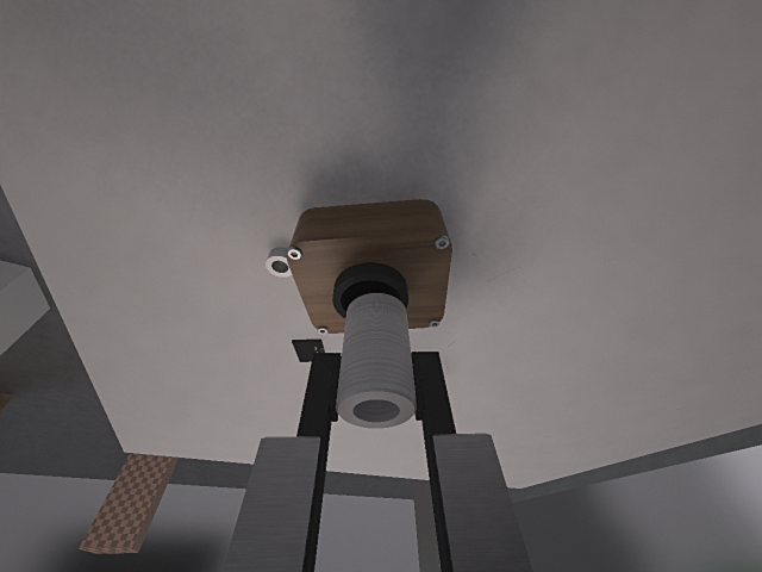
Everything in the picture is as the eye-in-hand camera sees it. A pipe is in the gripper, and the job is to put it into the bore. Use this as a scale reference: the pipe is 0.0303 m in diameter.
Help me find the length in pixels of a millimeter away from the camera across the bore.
1.3

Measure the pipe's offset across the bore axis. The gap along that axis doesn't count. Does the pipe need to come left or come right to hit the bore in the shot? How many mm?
Left, 3 mm

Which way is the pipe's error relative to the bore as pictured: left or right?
Right

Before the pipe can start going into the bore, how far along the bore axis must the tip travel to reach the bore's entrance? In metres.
0.006 m

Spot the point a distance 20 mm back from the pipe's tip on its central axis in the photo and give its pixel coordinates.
[376, 347]

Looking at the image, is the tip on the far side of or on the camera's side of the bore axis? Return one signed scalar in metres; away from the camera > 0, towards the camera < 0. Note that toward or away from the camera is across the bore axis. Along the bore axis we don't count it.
0.004

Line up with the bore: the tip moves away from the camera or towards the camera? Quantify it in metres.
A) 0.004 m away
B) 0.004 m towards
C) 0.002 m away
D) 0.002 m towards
B

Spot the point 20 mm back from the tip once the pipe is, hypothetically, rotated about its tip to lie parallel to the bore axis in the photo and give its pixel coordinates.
[377, 349]

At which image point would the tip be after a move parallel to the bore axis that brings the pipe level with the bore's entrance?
[376, 306]

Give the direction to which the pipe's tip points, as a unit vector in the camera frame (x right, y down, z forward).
[-0.01, -0.64, 0.77]

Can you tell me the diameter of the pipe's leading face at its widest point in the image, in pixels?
60 px

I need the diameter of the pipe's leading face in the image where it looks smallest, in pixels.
42 px

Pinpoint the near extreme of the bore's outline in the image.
[370, 280]

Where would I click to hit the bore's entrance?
[370, 302]

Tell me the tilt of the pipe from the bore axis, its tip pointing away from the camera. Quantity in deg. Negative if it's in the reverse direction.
5

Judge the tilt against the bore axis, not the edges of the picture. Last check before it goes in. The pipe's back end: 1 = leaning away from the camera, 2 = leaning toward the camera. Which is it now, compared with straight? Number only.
2
